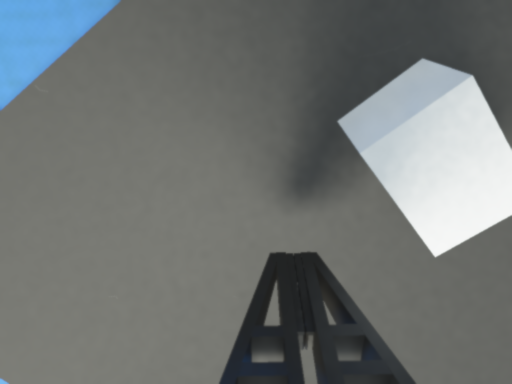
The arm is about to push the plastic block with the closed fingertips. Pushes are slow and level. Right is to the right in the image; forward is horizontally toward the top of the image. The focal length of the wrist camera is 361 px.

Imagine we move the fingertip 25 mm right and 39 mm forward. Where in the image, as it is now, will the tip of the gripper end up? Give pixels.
(404, 127)

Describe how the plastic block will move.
It slides, and turns clockwise by about 45° (seen from above).
